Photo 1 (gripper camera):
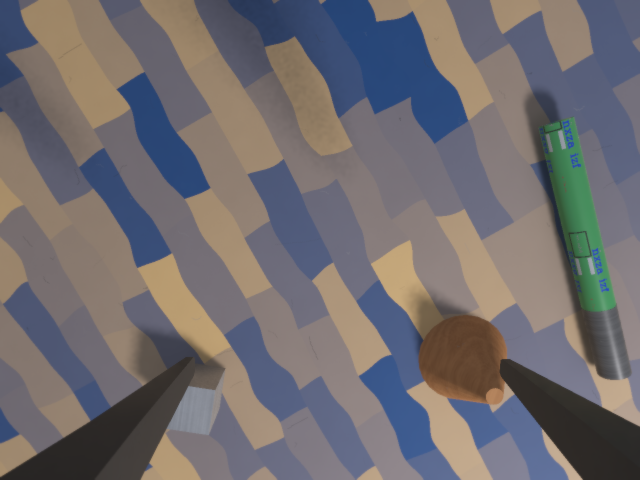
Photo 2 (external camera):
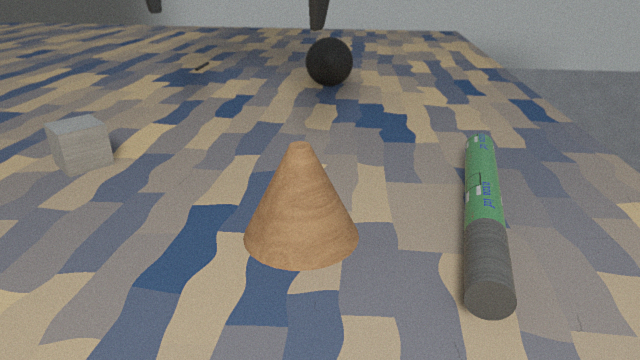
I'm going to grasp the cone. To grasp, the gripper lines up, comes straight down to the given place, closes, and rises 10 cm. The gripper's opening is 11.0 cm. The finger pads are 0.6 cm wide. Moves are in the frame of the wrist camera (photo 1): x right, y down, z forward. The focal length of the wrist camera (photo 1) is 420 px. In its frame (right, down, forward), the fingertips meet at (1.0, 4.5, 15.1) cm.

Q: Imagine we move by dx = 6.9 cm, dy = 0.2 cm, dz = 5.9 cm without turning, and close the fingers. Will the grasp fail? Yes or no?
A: Yes
